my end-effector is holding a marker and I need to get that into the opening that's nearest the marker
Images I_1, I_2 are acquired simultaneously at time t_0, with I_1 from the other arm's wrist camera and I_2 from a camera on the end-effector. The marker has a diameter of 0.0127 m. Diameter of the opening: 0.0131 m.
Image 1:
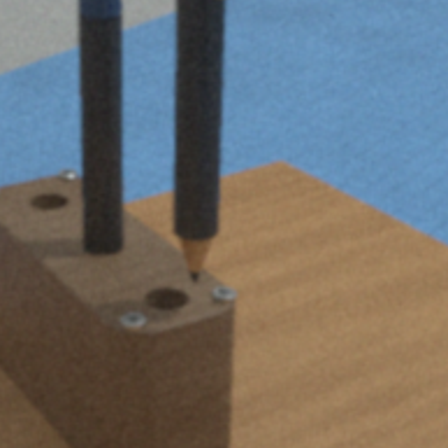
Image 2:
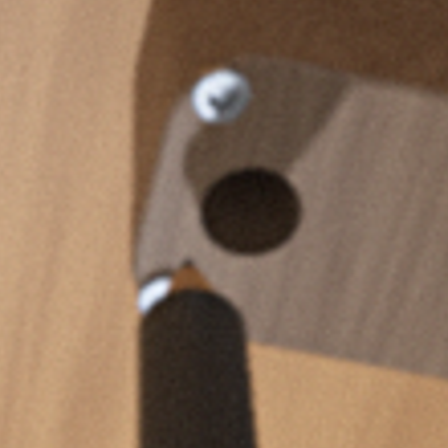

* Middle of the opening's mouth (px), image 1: (166, 298)
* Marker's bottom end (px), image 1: (194, 281)
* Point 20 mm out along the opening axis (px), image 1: (167, 235)
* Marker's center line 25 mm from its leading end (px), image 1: (196, 199)
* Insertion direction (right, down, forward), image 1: [-0.01, 0.91, 0.42]
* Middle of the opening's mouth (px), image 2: (250, 212)
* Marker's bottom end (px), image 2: (187, 263)
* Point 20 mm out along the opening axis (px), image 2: (261, 297)
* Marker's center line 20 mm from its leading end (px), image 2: (192, 356)
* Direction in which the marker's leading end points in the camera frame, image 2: [0.01, -0.53, 0.85]
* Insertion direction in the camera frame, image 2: [0.01, -0.53, 0.85]
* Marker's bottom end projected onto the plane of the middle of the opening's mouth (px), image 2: (186, 232)
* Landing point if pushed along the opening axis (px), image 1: (194, 305)
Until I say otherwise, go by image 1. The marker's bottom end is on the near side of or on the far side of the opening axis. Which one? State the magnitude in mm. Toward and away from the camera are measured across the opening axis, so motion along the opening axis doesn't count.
3.7 mm to the near side
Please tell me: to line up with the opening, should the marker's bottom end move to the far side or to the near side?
Far side
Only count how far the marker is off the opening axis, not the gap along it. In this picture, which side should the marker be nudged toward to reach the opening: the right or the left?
It should be nudged toward the left.
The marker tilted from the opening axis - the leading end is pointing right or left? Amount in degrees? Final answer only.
0.0 deg
